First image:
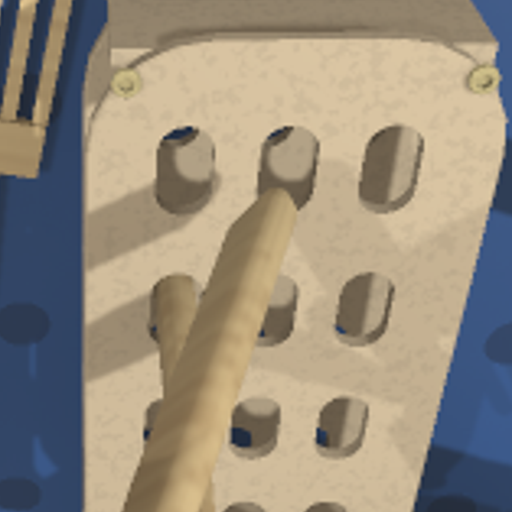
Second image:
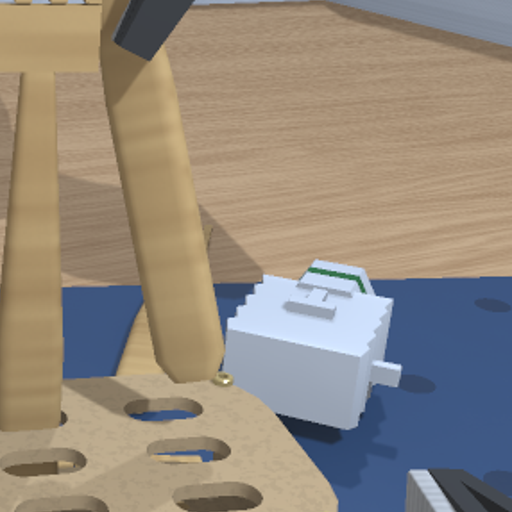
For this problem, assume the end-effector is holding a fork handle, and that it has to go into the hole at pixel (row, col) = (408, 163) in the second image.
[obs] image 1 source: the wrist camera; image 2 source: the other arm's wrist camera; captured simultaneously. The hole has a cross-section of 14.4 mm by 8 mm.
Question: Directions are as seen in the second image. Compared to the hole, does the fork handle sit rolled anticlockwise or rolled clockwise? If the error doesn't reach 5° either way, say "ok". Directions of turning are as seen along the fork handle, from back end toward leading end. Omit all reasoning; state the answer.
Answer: Clockwise
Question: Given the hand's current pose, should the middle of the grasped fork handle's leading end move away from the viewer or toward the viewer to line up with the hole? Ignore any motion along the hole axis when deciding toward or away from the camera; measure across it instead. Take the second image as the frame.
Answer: Away
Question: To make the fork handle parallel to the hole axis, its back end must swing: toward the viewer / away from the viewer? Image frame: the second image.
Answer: Toward
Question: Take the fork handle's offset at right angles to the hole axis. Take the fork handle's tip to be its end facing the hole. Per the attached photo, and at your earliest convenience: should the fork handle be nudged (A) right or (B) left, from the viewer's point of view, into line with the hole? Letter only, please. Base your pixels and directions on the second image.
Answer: B
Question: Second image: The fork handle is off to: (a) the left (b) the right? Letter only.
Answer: b
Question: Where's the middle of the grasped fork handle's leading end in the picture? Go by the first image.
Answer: (268, 204)
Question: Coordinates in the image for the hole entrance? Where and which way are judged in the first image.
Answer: (184, 172)
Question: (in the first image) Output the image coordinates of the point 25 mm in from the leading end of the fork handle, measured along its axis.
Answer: (220, 339)
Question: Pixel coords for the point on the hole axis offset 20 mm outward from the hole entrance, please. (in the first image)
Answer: (196, 253)
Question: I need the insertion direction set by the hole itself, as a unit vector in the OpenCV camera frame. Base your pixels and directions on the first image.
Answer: [0.02, -0.64, 0.77]
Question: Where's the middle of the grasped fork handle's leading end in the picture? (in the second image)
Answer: (194, 379)
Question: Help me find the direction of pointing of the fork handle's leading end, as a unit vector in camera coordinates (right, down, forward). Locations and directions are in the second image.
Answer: [0.20, 0.98, 0.10]
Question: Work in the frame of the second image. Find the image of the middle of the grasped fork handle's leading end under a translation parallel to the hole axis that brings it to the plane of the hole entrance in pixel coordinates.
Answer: (189, 437)
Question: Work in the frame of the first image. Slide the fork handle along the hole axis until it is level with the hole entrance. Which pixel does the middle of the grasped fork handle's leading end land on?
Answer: (258, 162)
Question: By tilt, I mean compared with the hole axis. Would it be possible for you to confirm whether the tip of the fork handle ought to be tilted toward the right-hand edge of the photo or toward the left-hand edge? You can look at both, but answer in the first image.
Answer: It ought to be tilted toward the left-hand edge.
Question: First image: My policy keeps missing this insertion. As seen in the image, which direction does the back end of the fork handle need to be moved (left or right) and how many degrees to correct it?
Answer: Right, 21 degrees
